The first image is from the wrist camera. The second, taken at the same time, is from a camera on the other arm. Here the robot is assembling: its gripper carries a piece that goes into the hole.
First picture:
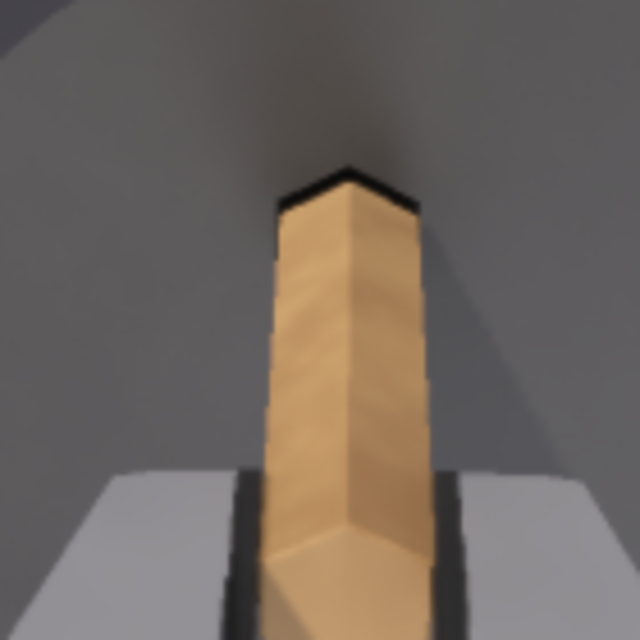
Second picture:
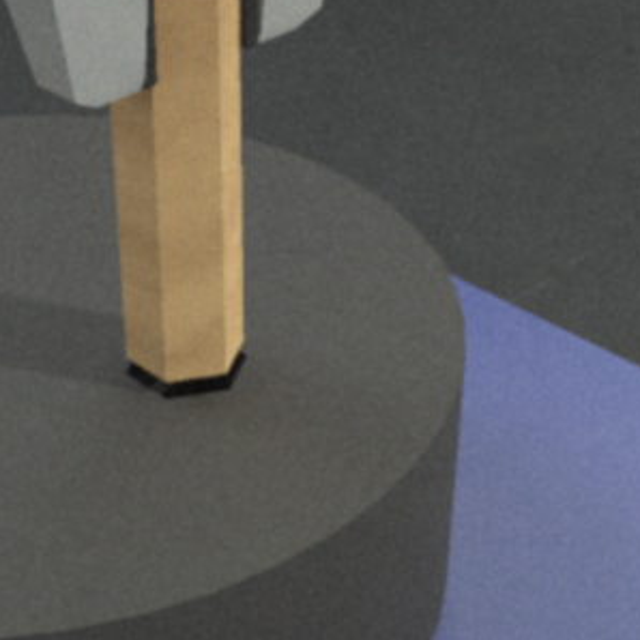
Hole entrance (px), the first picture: [347, 236]
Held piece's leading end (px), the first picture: [348, 247]
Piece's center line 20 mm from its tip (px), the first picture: [347, 426]
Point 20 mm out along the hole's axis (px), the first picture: [346, 412]
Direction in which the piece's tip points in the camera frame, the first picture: [0.00, -0.52, 0.85]
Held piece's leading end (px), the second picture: [185, 351]
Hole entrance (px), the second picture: [186, 364]
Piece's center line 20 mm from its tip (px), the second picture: [177, 149]
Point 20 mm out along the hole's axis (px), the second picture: [178, 164]
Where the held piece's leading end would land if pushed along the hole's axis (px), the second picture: [185, 364]
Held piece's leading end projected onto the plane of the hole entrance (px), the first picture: [348, 236]
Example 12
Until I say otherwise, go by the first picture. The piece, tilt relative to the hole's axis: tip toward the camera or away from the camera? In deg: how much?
0.0°
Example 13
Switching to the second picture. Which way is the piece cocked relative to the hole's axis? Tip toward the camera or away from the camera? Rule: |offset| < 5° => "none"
none
